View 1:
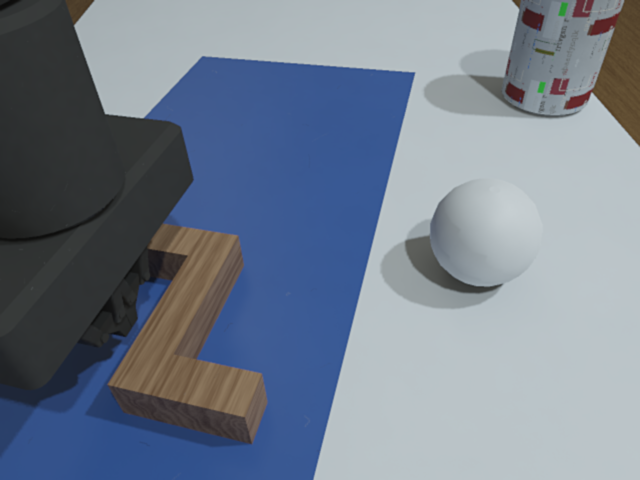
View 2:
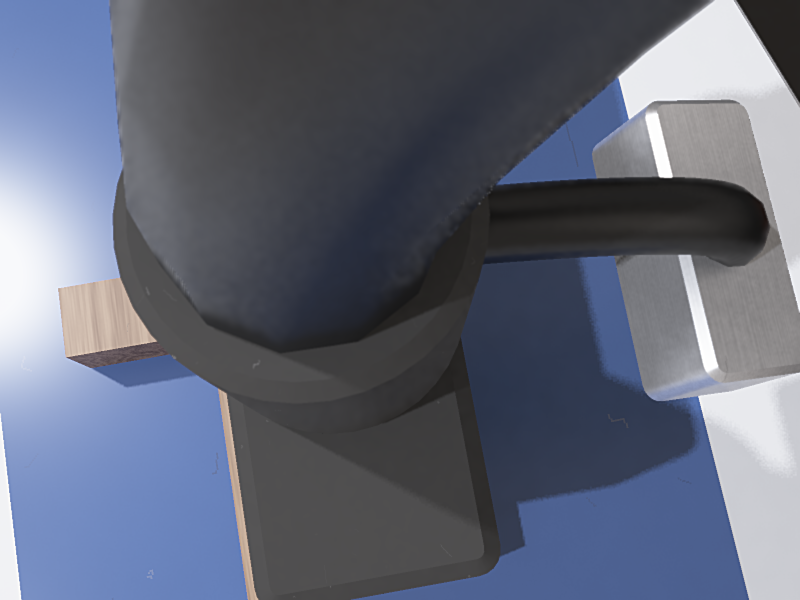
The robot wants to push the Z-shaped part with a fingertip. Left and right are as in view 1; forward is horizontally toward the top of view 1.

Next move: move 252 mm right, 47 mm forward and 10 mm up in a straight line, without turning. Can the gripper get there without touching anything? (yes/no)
no
